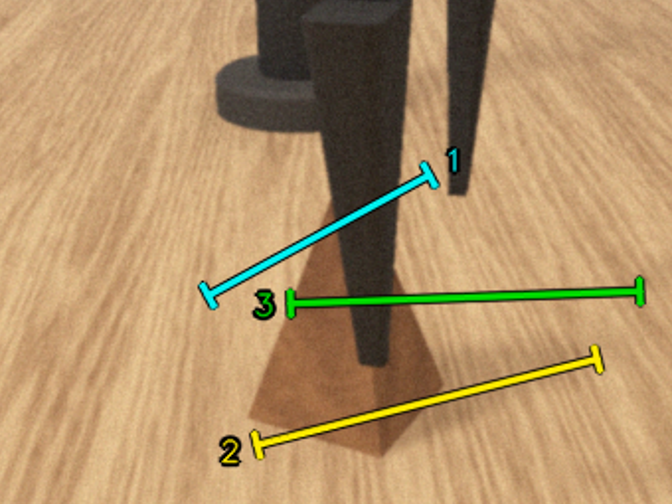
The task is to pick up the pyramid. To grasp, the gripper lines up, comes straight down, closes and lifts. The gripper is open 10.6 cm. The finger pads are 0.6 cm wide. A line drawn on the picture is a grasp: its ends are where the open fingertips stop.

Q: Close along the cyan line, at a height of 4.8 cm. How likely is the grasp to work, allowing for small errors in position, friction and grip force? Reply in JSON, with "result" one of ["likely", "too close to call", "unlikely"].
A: {"result": "unlikely"}
